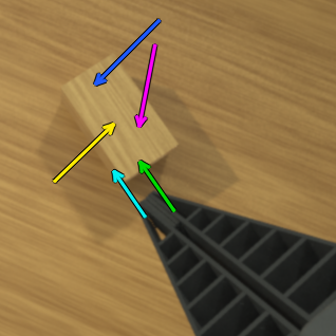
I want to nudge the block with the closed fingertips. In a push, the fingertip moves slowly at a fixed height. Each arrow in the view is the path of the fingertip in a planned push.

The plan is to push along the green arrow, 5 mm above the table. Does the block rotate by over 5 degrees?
No
